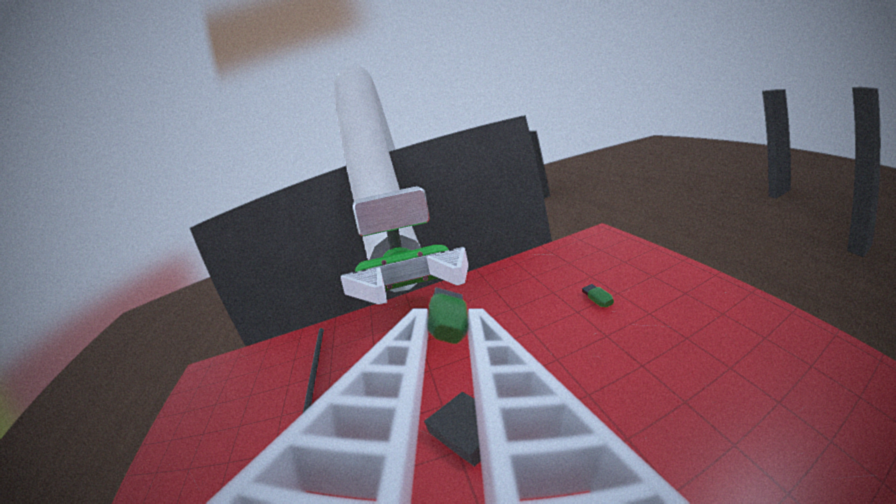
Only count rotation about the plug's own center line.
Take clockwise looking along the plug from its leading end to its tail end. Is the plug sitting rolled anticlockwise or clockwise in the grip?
Anticlockwise
